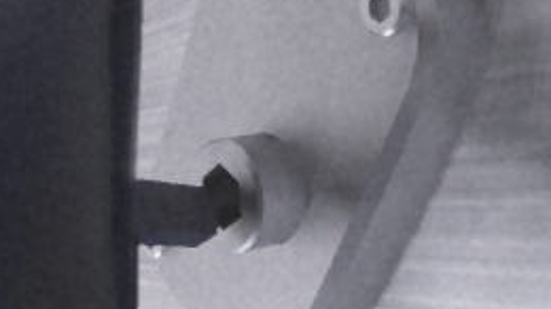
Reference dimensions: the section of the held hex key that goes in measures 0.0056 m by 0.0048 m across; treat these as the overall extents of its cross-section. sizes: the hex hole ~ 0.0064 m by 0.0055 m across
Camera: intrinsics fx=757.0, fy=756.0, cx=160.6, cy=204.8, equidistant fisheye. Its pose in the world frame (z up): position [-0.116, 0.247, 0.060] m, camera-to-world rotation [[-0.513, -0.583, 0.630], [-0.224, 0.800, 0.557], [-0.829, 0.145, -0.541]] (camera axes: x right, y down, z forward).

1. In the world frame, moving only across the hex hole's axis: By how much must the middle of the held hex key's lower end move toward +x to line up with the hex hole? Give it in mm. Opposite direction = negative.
0.4

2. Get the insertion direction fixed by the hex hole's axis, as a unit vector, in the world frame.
[0.00, 0.00, -1.00]

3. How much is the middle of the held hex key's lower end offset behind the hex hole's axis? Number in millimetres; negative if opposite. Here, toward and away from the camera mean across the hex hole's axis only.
0.8

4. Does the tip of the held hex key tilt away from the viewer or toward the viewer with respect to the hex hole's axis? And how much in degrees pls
Away, 11.2°

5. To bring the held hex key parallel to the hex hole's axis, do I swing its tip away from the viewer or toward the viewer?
Toward

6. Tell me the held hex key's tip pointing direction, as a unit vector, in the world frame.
[0.01, 0.27, -0.96]

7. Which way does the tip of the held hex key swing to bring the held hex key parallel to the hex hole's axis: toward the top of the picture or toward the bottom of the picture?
Up
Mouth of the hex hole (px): [221, 197]
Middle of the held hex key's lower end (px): [201, 217]
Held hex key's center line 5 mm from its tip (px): [161, 213]
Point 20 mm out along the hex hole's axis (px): [20, 232]
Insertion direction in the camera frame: [0.83, -0.14, 0.54]
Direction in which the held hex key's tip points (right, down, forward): [0.73, 0.07, 0.68]
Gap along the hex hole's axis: 2.0 mm
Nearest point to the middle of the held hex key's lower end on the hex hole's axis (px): [204, 200]
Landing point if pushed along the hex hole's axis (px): [218, 214]
